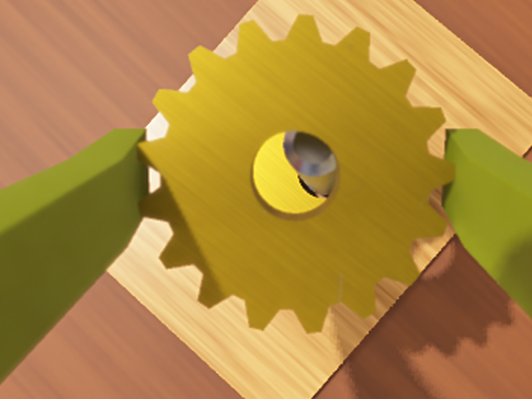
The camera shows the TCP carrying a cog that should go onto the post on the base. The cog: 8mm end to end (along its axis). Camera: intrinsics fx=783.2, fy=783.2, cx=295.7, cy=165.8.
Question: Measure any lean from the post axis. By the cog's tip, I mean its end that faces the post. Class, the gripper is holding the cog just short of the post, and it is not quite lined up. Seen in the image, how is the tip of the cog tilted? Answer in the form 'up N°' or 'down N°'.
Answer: up 8°

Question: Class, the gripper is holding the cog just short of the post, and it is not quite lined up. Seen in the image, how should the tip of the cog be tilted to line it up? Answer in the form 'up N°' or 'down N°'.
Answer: down 8°

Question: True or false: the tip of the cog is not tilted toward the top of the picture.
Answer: False

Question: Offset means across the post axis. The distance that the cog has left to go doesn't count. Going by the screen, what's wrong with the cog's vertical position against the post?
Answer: It's low

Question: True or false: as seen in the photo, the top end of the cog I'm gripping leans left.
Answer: False

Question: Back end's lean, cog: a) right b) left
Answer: a

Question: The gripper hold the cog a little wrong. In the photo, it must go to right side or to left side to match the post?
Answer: Right side
